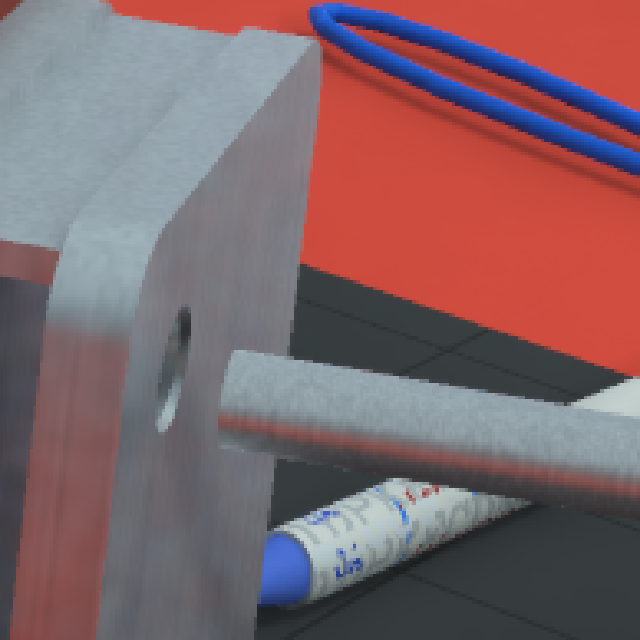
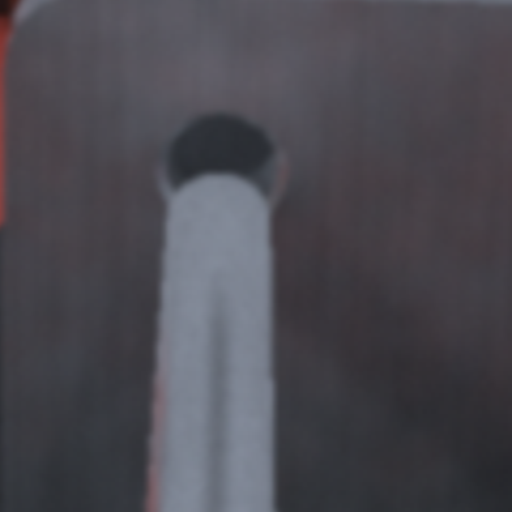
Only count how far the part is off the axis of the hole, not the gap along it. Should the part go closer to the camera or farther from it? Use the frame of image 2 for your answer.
Closer
